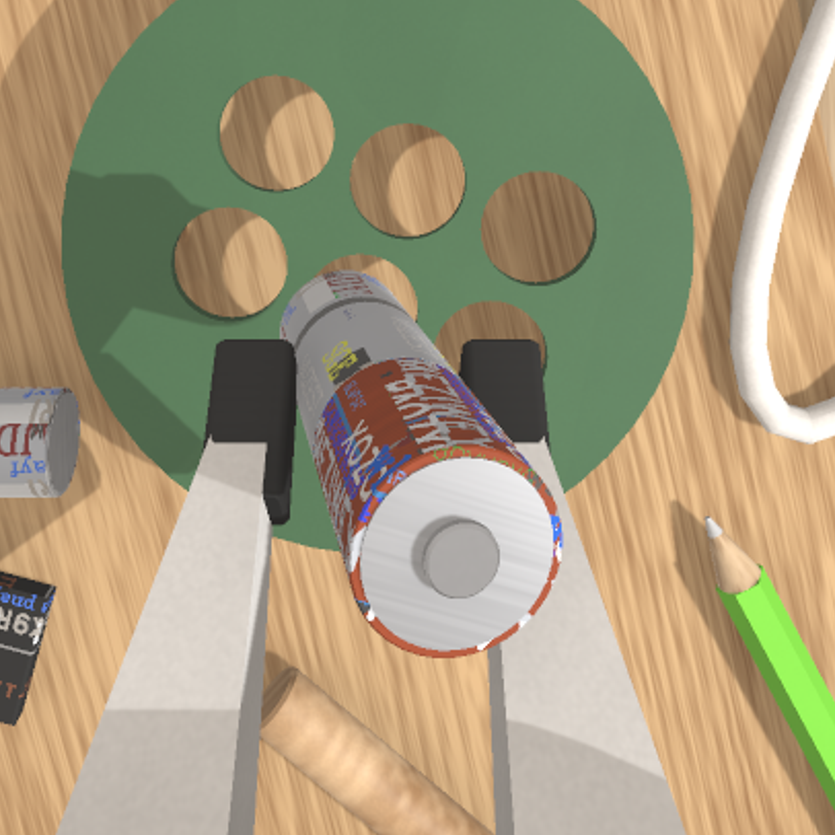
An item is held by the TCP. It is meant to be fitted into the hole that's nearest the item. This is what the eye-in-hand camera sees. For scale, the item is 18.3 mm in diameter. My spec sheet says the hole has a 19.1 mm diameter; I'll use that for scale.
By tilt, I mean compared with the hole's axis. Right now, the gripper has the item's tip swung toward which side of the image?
Left

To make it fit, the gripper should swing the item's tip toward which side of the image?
Right

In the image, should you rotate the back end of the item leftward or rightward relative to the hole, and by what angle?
Leftward, 11°

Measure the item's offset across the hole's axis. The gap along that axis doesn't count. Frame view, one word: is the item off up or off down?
up

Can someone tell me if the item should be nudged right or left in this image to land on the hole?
It should be nudged right.
